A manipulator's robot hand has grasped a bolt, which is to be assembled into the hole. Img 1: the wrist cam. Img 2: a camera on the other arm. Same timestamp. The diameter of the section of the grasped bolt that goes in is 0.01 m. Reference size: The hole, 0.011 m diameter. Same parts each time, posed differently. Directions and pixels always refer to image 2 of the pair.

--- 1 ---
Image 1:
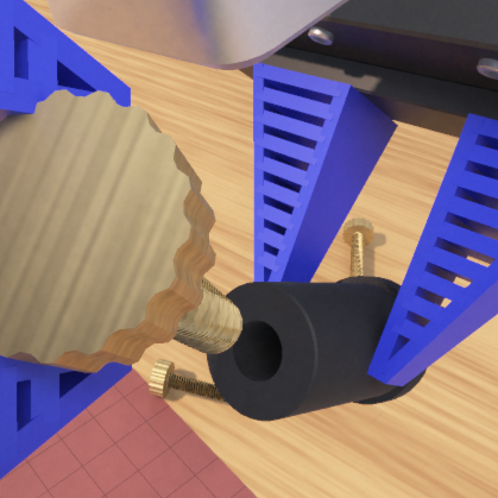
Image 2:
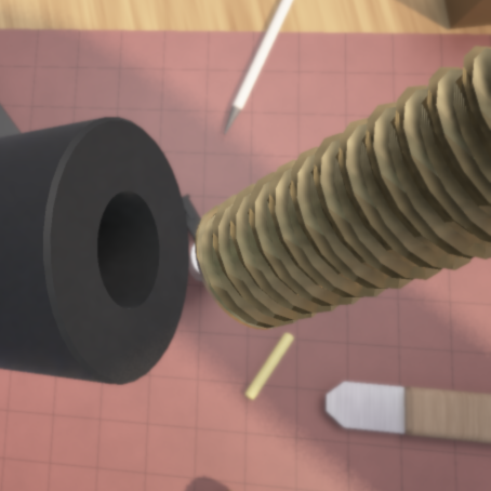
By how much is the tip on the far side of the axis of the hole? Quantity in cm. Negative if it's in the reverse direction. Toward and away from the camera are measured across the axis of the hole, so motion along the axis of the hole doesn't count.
-0.5
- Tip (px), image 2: [244, 267]

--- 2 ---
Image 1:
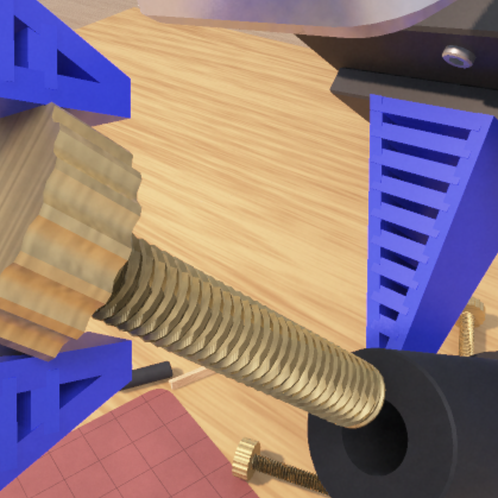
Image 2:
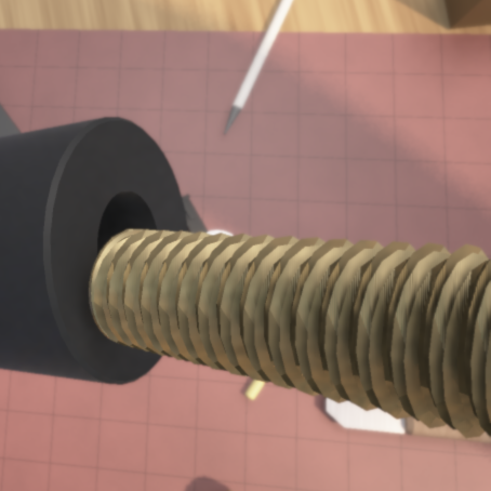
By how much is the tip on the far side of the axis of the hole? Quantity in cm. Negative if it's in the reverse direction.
-0.5
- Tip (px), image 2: [129, 286]

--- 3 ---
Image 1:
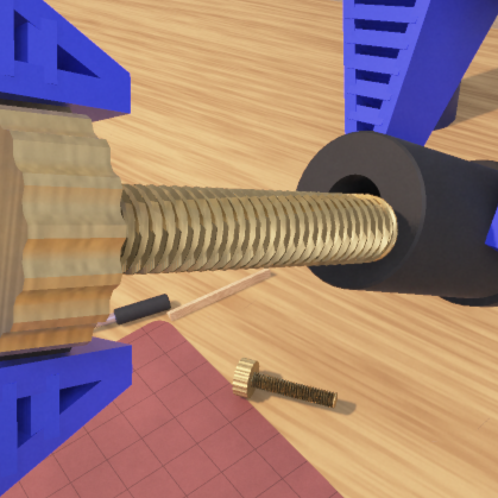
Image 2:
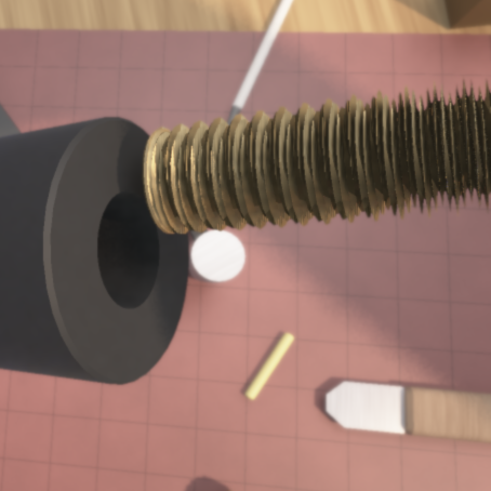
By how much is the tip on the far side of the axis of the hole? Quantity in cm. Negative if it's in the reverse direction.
0.2
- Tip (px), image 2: [163, 181]

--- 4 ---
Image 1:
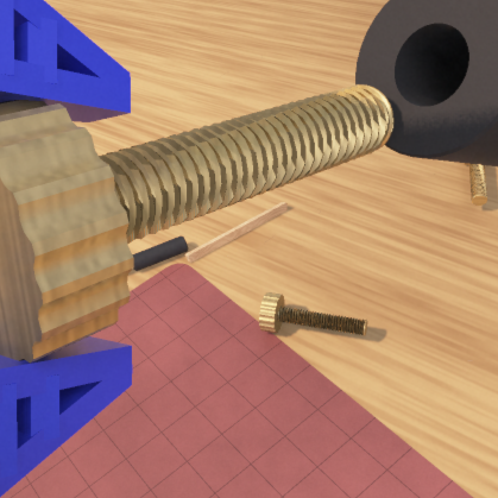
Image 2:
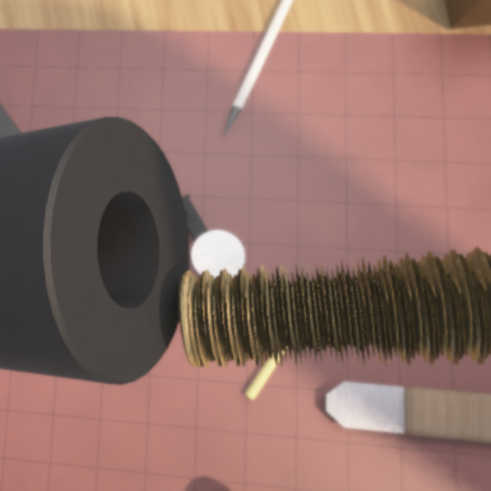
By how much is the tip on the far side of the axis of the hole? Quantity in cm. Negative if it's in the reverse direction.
0.9
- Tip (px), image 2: [188, 319]

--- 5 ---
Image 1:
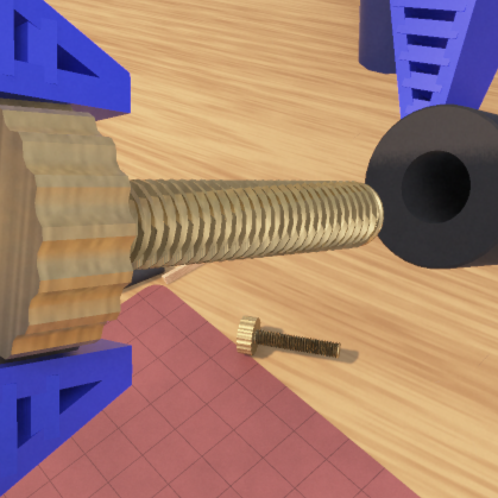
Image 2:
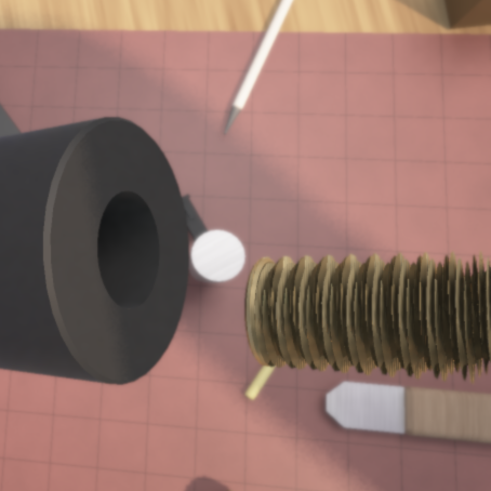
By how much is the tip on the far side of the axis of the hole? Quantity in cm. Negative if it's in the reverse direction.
0.6
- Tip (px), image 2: [262, 311]

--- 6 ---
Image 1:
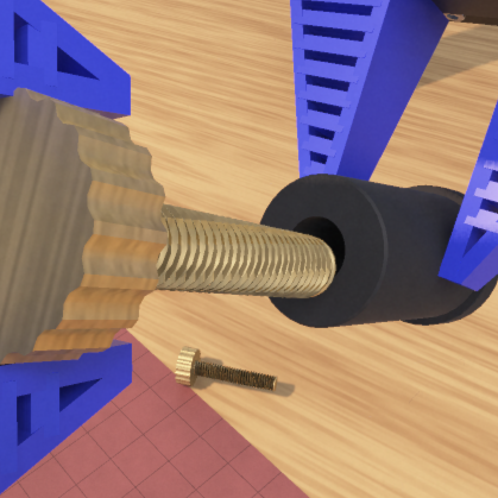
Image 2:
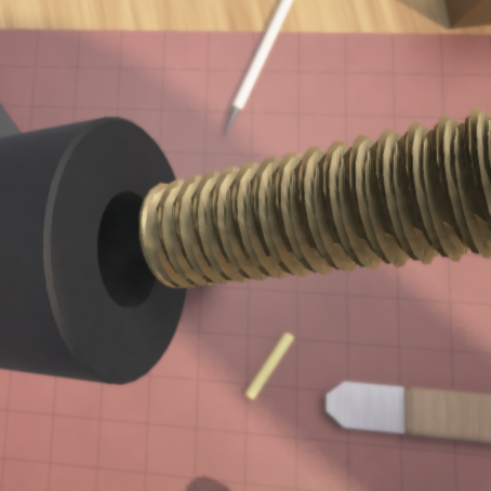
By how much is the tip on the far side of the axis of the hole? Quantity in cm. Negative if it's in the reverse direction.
0.2
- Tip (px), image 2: [168, 236]
